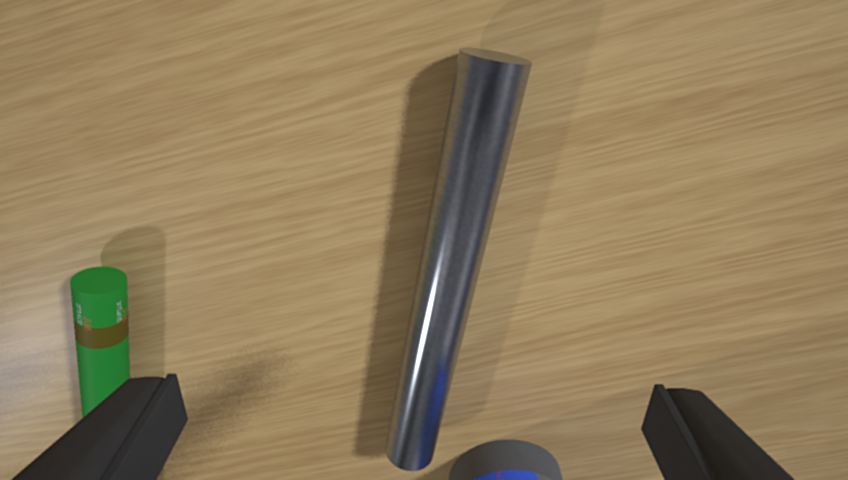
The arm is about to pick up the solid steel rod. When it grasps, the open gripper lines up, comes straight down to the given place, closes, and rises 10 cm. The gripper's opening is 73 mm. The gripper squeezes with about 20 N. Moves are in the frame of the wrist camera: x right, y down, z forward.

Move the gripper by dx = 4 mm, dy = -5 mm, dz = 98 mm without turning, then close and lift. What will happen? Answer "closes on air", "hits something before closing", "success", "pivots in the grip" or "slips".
success
